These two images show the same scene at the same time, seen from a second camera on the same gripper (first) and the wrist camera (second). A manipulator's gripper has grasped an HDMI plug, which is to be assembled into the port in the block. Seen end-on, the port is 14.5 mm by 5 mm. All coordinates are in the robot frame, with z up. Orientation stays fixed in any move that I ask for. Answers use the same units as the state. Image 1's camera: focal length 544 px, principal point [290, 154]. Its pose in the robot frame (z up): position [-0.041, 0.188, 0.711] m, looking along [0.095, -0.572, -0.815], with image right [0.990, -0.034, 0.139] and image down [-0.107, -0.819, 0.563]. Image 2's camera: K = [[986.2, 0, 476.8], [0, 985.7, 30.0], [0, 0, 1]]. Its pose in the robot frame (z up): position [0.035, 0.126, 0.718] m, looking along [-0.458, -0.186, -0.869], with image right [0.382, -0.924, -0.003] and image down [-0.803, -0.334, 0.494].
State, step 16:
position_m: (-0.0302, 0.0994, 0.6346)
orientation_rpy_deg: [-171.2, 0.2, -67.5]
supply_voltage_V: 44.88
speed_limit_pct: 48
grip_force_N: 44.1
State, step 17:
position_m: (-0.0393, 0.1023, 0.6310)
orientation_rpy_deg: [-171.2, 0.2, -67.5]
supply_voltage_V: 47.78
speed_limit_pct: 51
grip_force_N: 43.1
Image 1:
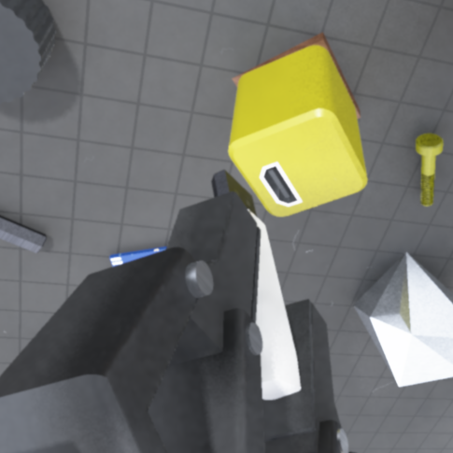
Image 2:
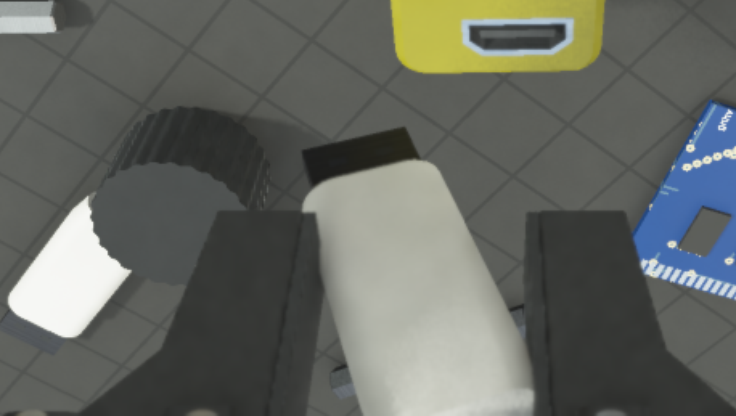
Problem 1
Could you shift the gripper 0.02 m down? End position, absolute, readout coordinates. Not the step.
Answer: (-0.0393, 0.1023, 0.6110)
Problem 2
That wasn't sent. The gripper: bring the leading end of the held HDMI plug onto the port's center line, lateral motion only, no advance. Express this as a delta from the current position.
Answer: (0.0100, -0.0200, 0.0002)
